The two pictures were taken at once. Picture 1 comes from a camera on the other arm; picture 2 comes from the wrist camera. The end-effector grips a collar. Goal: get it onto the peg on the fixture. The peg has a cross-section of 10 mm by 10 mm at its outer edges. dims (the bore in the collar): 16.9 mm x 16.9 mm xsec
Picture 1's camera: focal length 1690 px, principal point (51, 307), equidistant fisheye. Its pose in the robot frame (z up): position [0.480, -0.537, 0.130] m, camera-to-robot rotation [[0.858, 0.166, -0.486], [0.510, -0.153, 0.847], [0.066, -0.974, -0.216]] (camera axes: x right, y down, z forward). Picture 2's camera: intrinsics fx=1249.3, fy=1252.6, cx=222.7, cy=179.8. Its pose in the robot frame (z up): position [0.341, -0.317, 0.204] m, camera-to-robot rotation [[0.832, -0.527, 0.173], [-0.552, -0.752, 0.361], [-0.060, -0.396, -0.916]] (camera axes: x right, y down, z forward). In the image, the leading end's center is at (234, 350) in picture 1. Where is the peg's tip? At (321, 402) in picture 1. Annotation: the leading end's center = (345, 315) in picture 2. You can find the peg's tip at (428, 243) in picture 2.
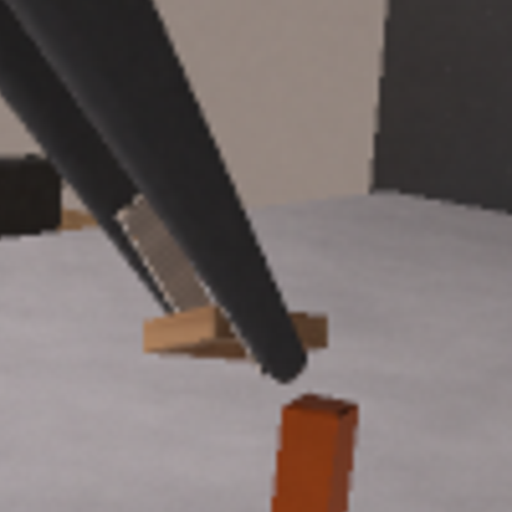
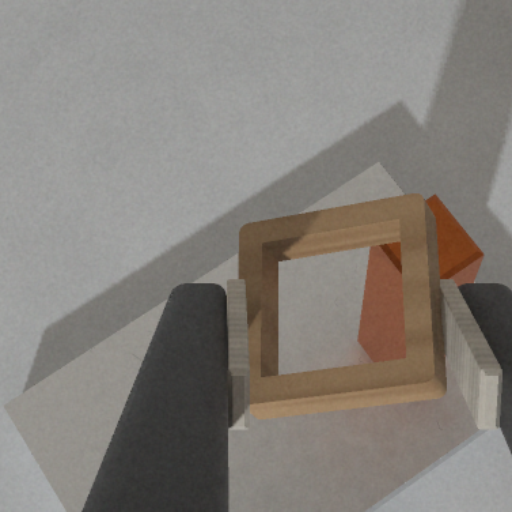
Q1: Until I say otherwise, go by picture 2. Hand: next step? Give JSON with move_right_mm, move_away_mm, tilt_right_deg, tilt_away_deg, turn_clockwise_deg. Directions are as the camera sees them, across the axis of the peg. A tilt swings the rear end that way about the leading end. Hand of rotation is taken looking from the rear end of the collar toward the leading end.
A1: {"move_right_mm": 8.1, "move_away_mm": 13.4, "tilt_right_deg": 21, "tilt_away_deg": -2, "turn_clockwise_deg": -33}
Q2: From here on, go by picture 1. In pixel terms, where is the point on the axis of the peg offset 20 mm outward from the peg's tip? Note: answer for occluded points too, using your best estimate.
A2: (334, 285)
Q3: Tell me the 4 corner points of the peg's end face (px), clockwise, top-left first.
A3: (288, 403), (307, 392), (354, 402), (336, 412)
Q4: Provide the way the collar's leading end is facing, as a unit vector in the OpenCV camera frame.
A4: [-0.01, 0.99, -0.15]
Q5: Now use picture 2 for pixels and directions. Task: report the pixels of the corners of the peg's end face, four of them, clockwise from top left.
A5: (379, 235), (434, 198), (477, 251), (421, 288)
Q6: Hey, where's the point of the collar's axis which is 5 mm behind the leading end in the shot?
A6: (331, 299)
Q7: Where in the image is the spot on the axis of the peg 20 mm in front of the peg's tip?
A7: (444, 179)
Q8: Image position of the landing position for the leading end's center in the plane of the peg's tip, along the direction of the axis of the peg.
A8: (344, 332)
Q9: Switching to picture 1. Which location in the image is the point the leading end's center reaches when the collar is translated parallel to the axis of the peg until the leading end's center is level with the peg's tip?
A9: (230, 389)
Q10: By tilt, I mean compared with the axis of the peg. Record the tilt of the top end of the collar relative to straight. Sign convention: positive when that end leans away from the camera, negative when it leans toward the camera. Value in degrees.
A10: 20.5°
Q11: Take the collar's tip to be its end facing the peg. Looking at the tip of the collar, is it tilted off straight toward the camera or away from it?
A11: Toward
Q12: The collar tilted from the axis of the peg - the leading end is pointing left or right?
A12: right
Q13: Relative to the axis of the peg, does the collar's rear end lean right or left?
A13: left
